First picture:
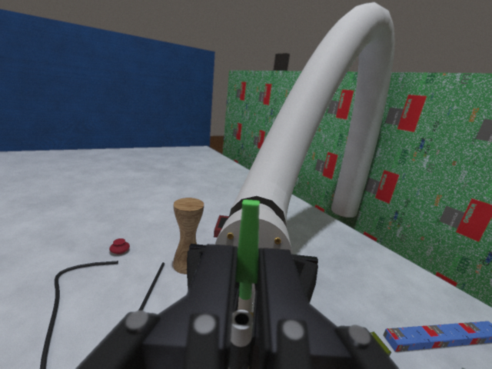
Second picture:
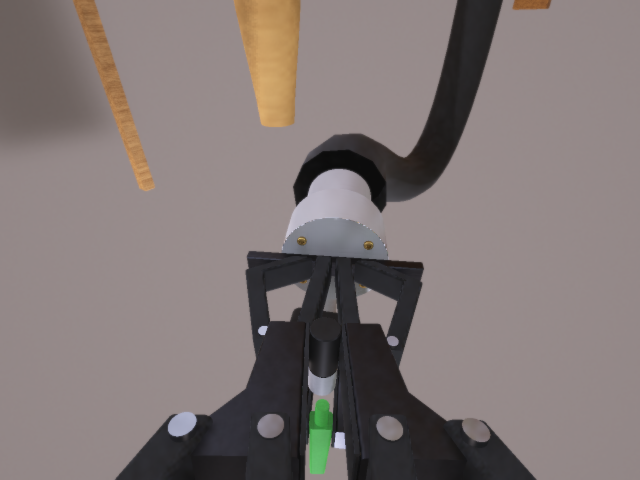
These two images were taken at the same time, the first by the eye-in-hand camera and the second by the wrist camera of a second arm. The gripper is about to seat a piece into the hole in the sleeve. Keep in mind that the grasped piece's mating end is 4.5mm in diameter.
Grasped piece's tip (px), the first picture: (245, 295)
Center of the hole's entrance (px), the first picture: (241, 319)
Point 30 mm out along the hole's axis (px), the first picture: (246, 250)
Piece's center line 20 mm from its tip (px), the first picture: (248, 245)
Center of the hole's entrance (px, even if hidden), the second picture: (321, 382)
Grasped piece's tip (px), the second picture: (322, 405)
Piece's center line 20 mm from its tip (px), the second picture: (319, 442)
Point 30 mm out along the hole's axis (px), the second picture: (318, 432)
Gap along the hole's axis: 9.4 mm
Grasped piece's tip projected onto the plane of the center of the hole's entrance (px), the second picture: (323, 387)
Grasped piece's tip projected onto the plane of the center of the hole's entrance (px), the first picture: (243, 315)
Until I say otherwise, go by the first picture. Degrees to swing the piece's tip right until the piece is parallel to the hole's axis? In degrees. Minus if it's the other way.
0
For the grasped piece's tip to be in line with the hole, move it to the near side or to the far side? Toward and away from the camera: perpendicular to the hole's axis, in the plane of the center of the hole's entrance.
Near side
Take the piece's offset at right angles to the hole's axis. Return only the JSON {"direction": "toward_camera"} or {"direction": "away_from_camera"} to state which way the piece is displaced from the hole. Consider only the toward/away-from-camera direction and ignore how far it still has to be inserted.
{"direction": "away_from_camera"}
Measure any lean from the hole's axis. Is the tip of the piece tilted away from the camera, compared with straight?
No
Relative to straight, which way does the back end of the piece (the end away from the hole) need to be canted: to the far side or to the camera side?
Camera side
